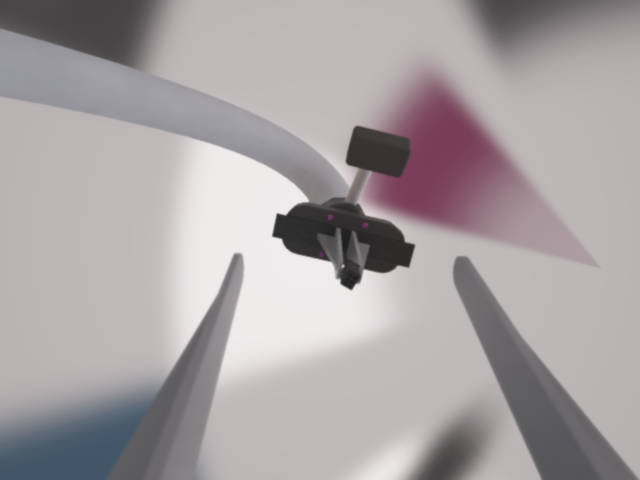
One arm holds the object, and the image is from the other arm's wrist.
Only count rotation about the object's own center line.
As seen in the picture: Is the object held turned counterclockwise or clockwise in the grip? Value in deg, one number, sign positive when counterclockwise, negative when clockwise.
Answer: -18

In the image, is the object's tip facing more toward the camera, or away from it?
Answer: toward
